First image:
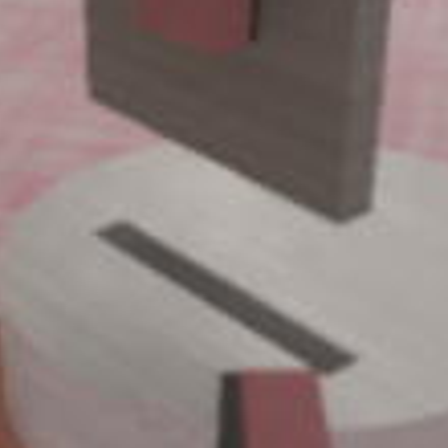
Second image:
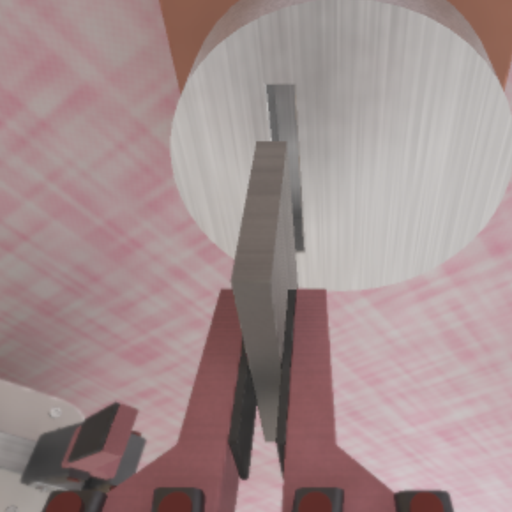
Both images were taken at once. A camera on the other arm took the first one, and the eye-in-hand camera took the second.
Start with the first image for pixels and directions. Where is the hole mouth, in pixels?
(214, 289)
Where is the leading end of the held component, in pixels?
(218, 151)
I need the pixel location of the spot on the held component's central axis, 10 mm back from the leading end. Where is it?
(219, 82)
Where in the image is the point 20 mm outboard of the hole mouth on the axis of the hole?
(217, 163)
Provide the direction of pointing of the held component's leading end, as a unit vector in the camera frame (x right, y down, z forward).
[0.00, 0.83, 0.56]
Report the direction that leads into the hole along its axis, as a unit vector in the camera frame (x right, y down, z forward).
[0.00, 0.83, 0.56]
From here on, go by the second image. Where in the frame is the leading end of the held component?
(281, 238)
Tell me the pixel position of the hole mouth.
(287, 180)
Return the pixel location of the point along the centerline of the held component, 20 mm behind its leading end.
(274, 305)
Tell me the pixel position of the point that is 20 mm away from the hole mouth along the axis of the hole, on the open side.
(282, 232)
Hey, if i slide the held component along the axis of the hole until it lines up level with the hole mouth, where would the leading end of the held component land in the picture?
(287, 180)
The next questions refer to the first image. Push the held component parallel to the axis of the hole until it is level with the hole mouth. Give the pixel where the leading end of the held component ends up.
(214, 289)
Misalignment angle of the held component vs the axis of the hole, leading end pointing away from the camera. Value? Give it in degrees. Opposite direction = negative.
0.0
